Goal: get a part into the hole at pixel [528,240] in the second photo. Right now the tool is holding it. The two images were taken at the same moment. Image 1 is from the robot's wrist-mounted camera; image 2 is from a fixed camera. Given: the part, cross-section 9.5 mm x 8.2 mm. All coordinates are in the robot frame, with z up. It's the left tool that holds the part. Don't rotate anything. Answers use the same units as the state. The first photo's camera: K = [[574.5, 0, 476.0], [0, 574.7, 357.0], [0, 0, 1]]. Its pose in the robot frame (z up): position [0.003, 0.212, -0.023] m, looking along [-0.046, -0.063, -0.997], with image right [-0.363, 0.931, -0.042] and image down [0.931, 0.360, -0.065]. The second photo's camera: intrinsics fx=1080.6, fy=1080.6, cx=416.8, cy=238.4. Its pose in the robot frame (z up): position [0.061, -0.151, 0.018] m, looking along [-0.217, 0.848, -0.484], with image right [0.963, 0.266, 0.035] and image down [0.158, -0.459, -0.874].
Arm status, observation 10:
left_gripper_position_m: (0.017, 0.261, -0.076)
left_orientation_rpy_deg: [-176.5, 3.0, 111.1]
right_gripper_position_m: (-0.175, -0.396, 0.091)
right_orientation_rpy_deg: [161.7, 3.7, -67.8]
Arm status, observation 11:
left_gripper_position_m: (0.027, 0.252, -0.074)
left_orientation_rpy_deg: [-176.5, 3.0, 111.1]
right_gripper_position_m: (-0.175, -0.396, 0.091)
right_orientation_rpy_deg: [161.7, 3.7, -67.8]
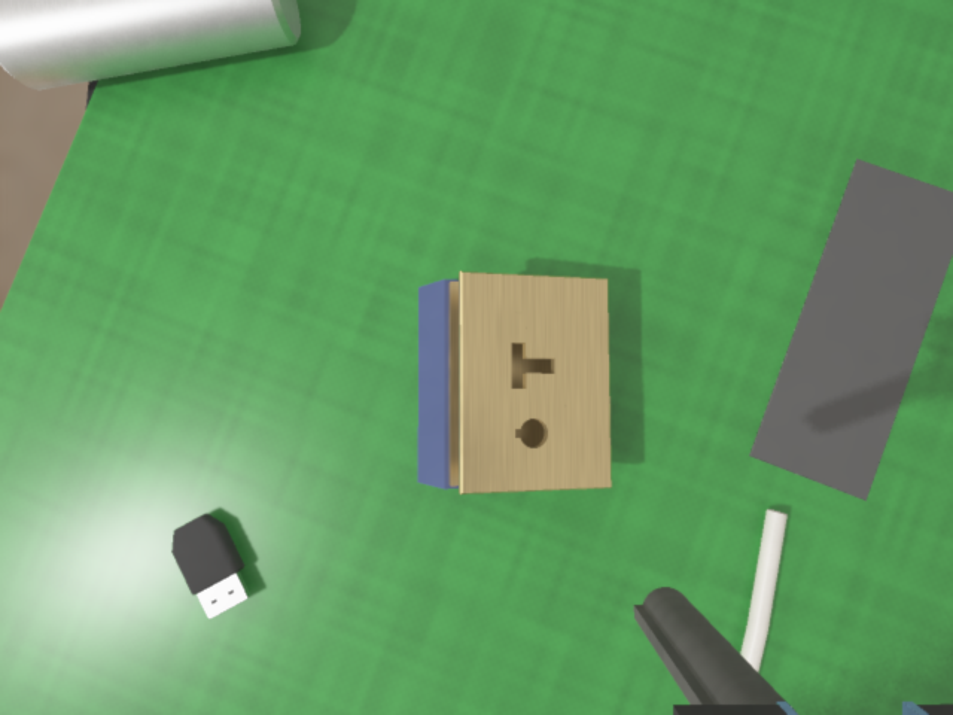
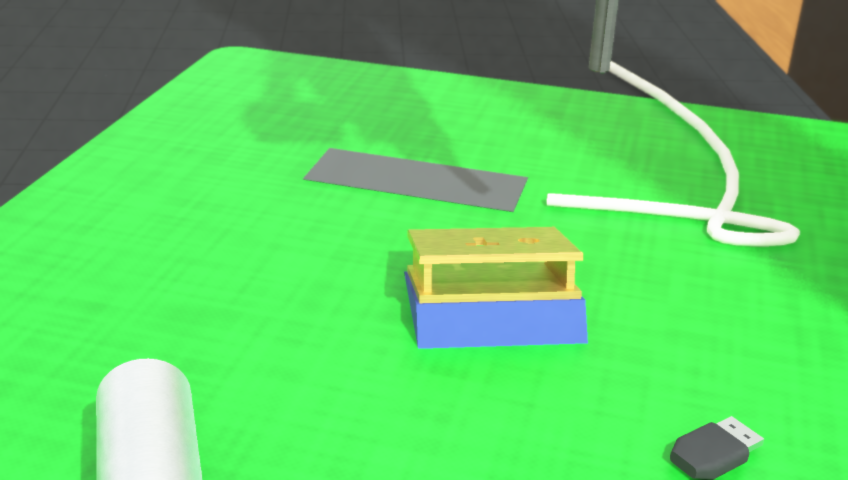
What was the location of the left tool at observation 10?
(0.017, 0.261, -0.076)

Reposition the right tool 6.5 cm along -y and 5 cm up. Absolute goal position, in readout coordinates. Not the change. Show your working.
Now at (-0.175, -0.396, 0.091)
Move by (0.000, -0.065, 0.050)
x: -0.175 + 0.000 = -0.175
y: -0.396 - 0.065 = -0.461
z: 0.091 + 0.050 = 0.141
=> (-0.175, -0.461, 0.141)
